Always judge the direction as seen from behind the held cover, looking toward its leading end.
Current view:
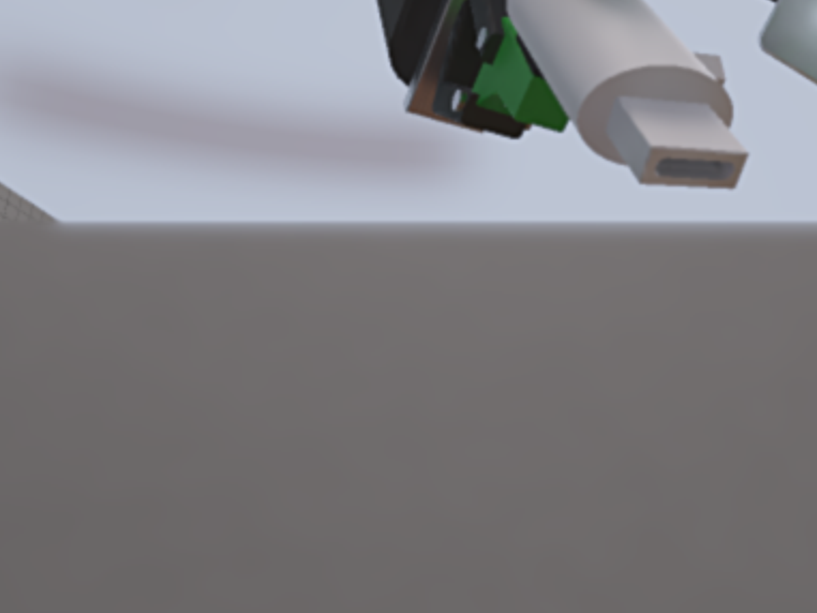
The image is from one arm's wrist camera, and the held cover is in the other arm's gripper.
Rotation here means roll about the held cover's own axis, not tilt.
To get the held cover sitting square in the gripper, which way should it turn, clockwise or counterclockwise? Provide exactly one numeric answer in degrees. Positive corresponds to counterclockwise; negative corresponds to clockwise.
11
